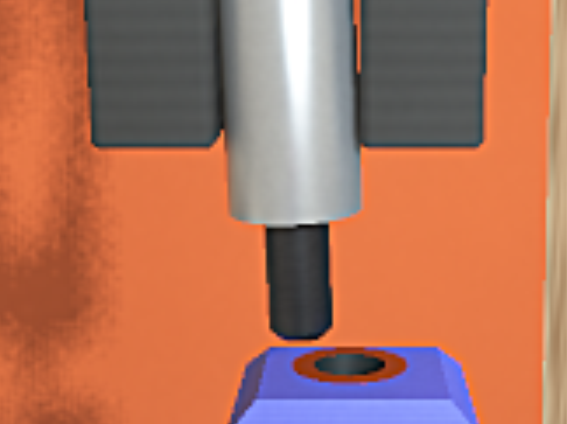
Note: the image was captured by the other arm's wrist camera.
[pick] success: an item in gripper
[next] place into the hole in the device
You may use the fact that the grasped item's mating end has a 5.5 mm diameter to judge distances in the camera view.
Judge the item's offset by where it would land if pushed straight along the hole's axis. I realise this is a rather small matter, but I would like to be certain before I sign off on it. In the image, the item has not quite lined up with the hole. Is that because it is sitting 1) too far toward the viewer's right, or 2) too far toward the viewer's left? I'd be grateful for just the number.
2
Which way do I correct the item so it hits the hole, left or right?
right
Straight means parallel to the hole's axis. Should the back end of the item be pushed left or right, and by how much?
Right, 2°
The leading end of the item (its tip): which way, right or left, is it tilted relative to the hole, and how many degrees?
Right, 2°
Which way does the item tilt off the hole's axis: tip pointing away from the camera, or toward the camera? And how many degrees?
3 degrees away
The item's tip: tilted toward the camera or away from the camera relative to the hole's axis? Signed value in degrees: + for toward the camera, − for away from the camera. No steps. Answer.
-3
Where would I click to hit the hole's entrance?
(349, 364)
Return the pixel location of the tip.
(301, 334)
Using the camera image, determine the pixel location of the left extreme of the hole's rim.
(313, 365)
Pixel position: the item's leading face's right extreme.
(323, 333)
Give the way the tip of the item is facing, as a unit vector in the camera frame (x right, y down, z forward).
[0.04, 0.99, 0.16]
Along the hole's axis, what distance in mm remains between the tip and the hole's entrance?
2.7 mm
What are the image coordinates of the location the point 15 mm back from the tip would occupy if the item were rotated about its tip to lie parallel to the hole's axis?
(300, 161)
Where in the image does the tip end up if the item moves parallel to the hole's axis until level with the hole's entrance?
(301, 365)
